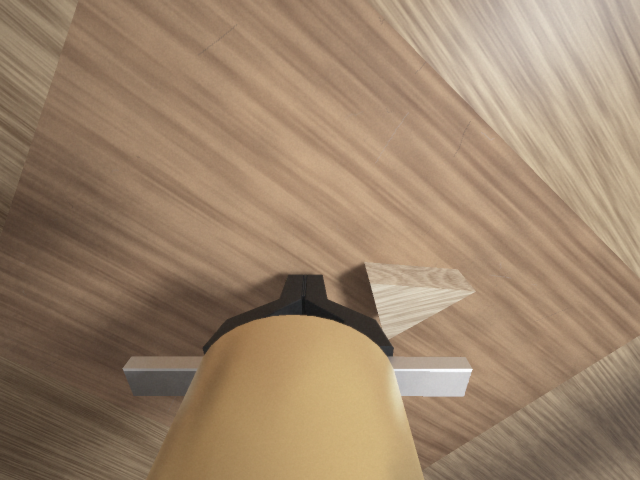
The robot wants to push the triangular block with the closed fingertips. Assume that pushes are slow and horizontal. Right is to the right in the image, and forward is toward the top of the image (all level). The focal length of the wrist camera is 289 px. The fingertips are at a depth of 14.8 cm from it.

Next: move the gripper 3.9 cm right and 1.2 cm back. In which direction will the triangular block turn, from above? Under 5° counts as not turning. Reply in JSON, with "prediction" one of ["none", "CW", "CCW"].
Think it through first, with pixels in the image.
The push goes from (305, 287) to (380, 306).
In the image, it goes mostly right.
The center of mass is at (404, 294). Projected to the push's height, it's at (402, 290).
The push's line passes below the center of mass.
Pushing right, below the center of mass, turns it counterclockwise.
Answer: {"prediction": "CCW"}

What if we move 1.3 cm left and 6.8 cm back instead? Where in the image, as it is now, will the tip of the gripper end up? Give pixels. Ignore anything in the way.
(286, 381)

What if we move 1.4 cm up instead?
(304, 305)
